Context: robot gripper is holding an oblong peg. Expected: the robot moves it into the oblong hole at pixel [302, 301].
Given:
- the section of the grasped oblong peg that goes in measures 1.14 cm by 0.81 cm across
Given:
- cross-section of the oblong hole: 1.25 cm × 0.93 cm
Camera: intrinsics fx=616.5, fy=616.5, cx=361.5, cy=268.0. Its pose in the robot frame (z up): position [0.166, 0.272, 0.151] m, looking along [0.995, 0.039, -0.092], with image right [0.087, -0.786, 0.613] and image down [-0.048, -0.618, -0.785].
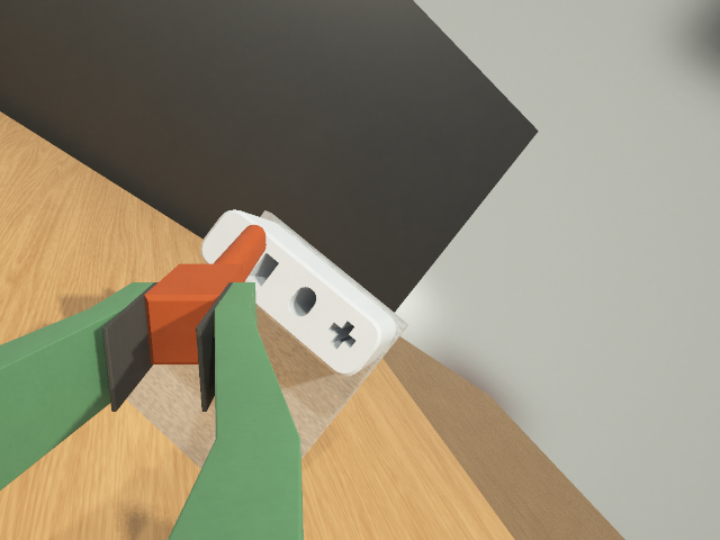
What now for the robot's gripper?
Tilt the oblong peg's tail end 16 degrees toward the top of the picture and 12 degrees further from the camera, pivoting on its tip. Roll it 37 degrees clockwise, as seen from its tail end. Move the oblong peg 22 mm toward the bottom of the picture and 10 mm nearer to the camera. Then slide it straight in.

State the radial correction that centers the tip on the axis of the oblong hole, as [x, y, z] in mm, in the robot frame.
[-2.6, -20.0, -12.4]

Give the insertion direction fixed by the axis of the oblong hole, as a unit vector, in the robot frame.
[0.99, -0.13, 0.00]

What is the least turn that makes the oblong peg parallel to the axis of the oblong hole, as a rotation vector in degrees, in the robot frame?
[1, 7, -19]

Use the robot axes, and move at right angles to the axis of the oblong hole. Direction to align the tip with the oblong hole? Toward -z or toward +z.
-z

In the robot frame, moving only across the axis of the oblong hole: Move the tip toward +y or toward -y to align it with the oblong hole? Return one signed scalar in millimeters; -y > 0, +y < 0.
20
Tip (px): [254, 240]
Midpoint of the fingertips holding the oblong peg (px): [196, 317]
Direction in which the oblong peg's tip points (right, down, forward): [0.00, -0.26, 0.97]
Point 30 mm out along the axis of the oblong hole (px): [278, 303]
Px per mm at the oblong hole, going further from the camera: 2.4
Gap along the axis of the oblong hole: 32 mm
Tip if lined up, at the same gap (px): [276, 303]
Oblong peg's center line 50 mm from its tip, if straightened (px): [188, 226]
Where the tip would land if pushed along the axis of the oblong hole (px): [283, 246]
